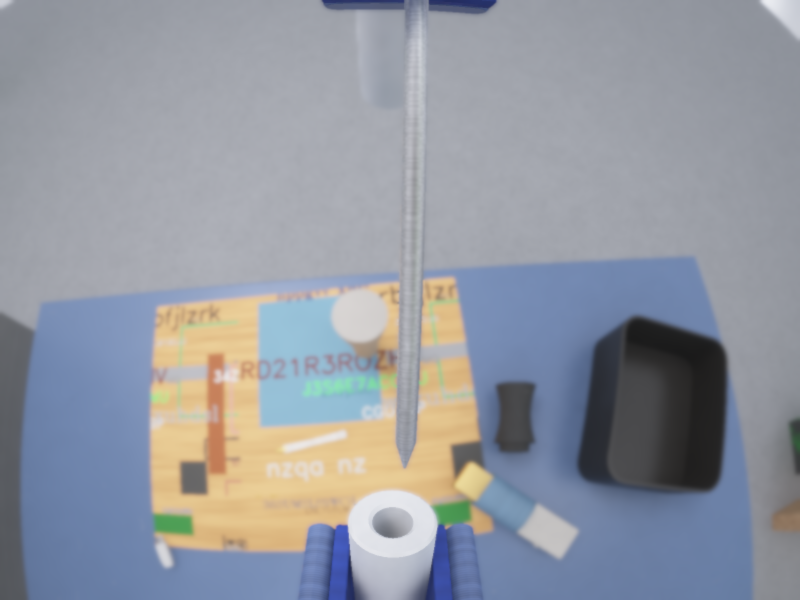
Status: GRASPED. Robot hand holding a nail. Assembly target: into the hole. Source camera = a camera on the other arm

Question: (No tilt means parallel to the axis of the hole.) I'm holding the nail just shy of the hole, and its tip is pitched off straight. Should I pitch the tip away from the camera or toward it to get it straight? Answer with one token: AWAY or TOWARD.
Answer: AWAY
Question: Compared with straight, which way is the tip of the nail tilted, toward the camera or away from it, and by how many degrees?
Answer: Toward the camera, 10.2°
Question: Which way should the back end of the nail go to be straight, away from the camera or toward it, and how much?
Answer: Toward the camera, 10.2 degrees.
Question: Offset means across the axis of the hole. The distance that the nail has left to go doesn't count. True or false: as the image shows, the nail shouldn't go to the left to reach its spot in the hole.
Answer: False
